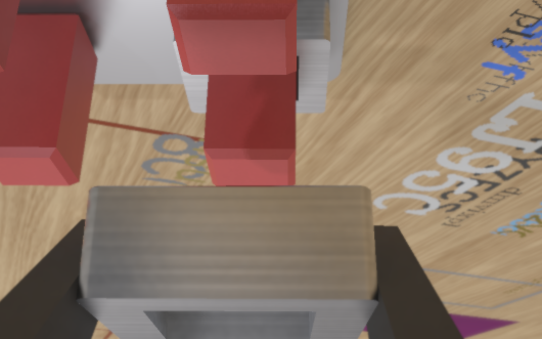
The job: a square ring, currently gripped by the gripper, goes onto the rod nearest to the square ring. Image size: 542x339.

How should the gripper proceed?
Move the square ring 1.5 mm to the left. Then push it straight on.
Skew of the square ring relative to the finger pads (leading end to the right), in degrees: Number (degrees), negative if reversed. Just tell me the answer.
-1
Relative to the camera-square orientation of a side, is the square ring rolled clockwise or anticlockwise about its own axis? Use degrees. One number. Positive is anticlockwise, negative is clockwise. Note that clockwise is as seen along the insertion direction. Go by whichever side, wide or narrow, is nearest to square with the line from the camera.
+3
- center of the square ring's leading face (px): (235, 228)
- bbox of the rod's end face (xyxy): [178, 19, 286, 74]
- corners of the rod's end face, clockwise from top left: (178, 20), (285, 19), (286, 74), (191, 74)
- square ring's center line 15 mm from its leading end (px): (233, 322)
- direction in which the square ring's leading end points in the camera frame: [0.01, -0.90, 0.44]
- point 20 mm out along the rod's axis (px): (230, 146)
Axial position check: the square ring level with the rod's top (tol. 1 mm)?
no
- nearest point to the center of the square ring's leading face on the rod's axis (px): (226, 228)
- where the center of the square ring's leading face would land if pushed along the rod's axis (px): (243, 48)
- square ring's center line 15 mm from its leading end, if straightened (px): (231, 321)
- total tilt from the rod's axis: 2°
